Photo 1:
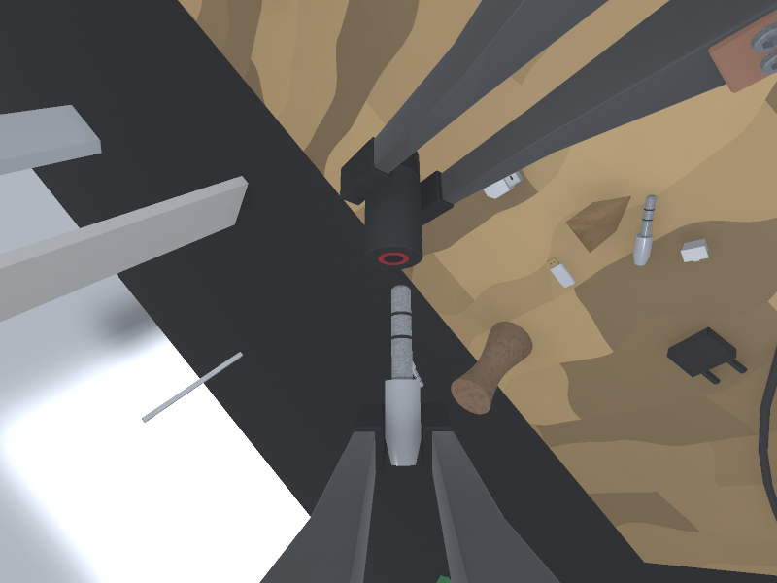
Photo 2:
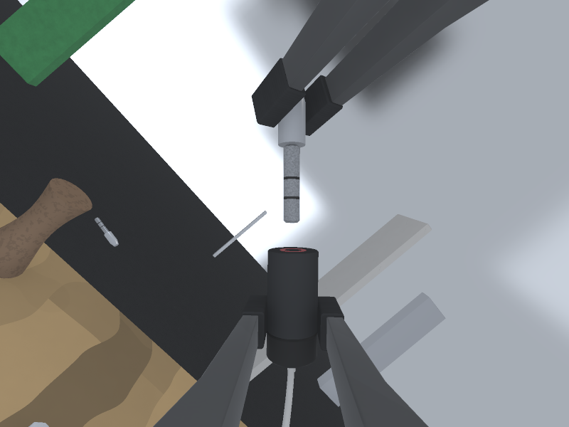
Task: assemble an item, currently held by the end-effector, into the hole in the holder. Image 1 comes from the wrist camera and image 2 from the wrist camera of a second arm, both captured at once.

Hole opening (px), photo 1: (393, 258)
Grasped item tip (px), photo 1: (400, 287)
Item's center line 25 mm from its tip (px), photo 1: (402, 364)
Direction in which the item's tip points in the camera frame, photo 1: [-0.01, -0.95, 0.32]
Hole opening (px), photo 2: (293, 250)
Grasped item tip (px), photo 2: (291, 222)
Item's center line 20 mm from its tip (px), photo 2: (291, 171)
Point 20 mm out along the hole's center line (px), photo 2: (293, 199)
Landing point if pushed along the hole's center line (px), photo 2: (291, 251)
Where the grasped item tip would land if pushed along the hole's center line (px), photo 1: (400, 256)

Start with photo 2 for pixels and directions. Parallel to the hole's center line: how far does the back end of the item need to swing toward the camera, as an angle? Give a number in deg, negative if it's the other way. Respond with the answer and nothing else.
1

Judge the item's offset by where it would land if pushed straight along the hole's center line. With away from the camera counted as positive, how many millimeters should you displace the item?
2.8 mm

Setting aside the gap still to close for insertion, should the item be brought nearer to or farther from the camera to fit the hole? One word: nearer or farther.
farther
